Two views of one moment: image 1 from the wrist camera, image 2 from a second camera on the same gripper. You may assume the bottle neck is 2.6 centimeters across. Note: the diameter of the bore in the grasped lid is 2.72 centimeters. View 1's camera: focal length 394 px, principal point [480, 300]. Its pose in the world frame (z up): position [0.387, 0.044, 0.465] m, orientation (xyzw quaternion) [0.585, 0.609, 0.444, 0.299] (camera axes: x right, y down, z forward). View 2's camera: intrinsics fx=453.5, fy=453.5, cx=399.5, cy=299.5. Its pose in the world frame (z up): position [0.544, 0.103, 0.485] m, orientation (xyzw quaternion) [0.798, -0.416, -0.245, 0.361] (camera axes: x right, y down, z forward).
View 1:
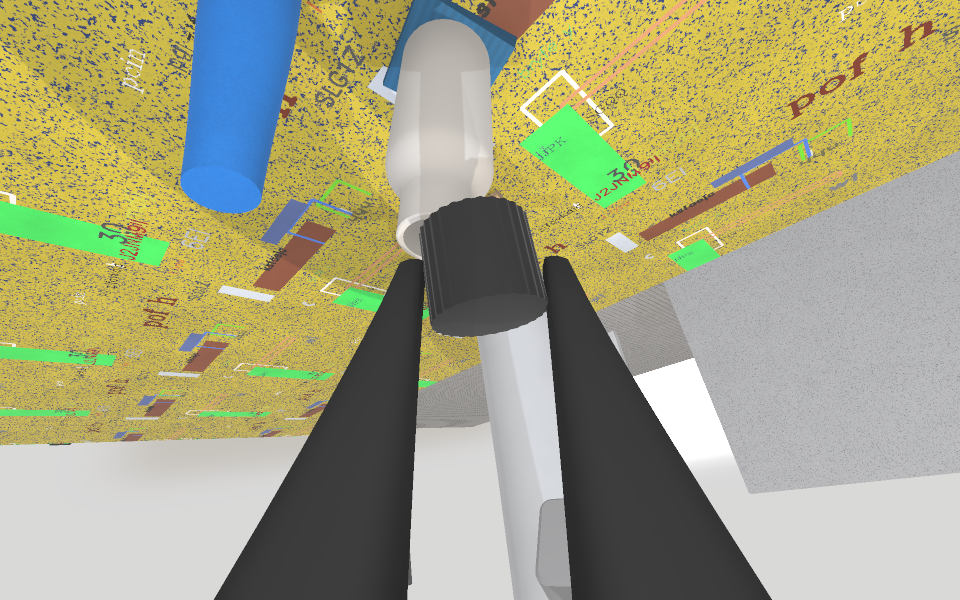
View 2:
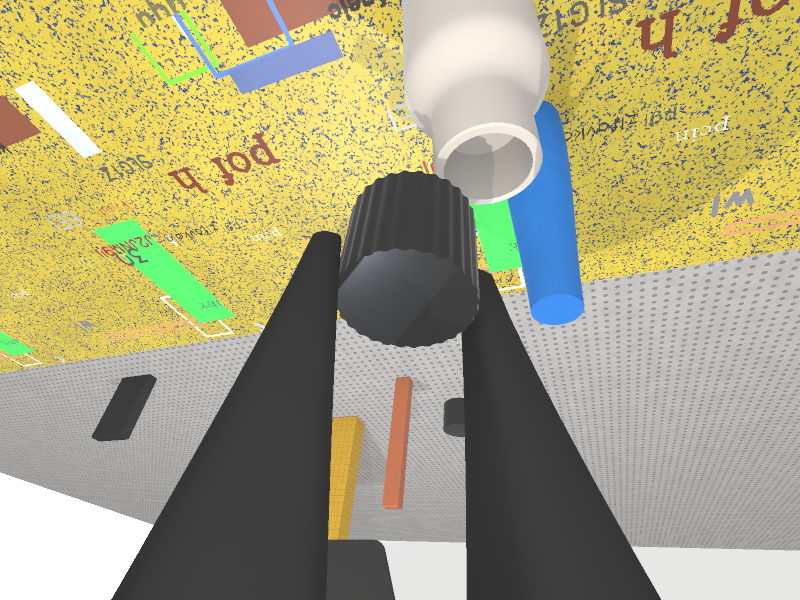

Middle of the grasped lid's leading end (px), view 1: [473, 230]
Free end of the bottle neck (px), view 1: [435, 240]
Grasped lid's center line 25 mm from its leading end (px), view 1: [489, 312]
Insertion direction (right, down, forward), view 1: [-0.01, -0.86, 0.51]
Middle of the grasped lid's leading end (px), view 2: [412, 224]
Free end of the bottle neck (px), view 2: [487, 169]
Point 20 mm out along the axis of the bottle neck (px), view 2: [497, 234]
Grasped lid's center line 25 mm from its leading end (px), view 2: [406, 298]
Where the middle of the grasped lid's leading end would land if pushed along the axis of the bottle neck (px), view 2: [411, 196]
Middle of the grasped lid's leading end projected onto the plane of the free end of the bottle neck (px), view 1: [473, 205]
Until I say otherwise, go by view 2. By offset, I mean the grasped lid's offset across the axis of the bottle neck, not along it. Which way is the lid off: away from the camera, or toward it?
away
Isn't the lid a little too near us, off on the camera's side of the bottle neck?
No
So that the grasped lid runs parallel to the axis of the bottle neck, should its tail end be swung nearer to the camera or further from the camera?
Further
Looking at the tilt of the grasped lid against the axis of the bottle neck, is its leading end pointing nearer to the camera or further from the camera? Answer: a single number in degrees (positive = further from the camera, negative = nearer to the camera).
12.4
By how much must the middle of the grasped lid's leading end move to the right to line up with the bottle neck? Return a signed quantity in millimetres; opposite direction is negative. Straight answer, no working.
19.4
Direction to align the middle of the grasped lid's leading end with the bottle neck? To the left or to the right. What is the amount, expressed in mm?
Right, 19.4 mm
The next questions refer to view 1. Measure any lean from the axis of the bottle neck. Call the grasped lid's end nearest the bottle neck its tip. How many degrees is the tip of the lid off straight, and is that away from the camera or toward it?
8.1°, toward the camera
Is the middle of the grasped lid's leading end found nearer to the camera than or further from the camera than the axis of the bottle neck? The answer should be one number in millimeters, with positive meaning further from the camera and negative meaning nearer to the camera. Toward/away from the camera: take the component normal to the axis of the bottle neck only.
-17.0
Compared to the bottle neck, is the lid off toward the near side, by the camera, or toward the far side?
Toward the near side, 17.0 mm.
